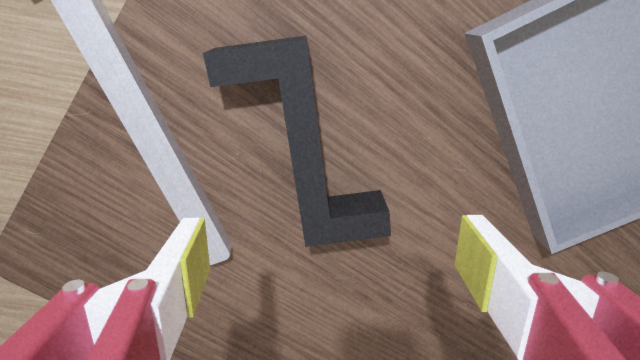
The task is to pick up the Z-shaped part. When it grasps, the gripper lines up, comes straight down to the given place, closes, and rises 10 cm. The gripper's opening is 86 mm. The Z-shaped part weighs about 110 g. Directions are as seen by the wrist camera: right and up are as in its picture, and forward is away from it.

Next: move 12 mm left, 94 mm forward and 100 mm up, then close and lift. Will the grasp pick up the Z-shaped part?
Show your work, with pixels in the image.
Open fingertips: [231, 41] and [382, 42]
Their height above the table: 17 mm
Way in: a finger hits the Z-shaped part at [226, 49].
Answer: No.

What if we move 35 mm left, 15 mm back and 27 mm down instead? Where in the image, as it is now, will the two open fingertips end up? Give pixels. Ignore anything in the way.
[80, 341] and [361, 335]

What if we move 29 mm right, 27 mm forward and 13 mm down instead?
[297, 266] and [505, 263]
